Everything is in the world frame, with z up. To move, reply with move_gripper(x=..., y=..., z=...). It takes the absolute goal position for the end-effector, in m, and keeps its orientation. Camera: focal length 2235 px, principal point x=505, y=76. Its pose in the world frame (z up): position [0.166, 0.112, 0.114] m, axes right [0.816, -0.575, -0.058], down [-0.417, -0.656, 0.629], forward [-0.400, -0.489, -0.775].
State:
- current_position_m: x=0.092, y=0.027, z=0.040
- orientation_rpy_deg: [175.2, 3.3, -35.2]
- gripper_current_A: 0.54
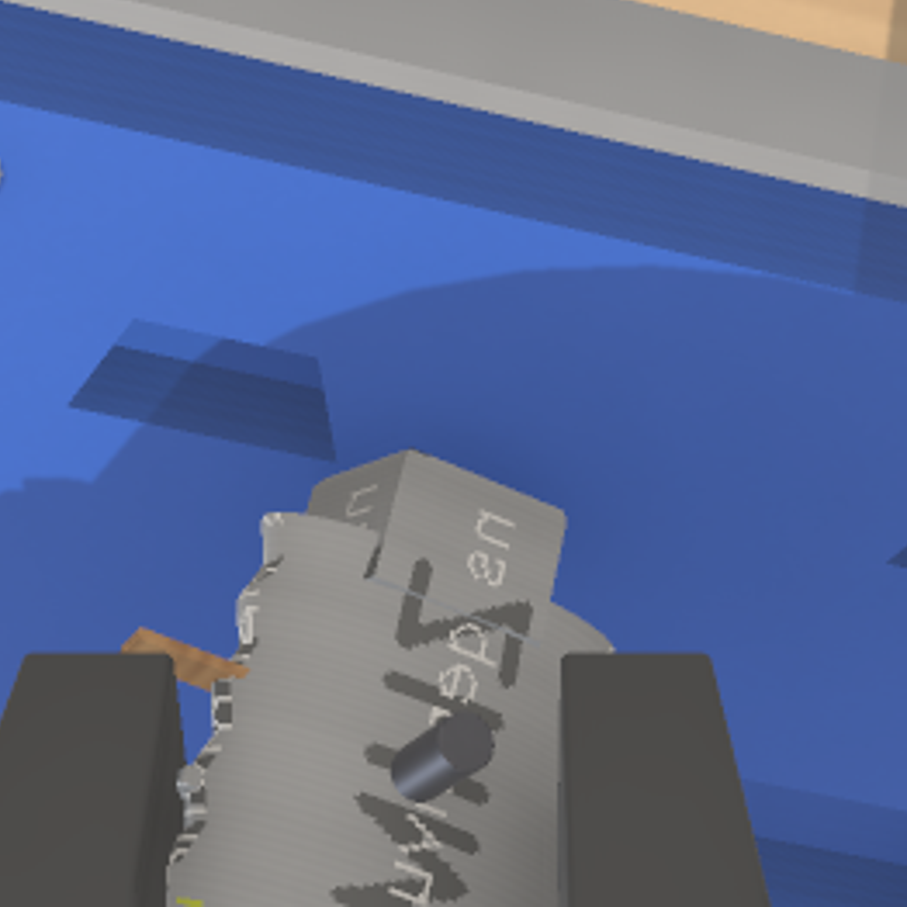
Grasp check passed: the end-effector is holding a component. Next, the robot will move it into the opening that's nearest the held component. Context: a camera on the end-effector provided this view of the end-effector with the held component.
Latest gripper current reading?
0.54 A

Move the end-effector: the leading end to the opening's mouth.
move_gripper(x=0.084, y=0.042, z=0.038)

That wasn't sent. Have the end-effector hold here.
move_gripper(x=0.092, y=0.027, z=0.040)
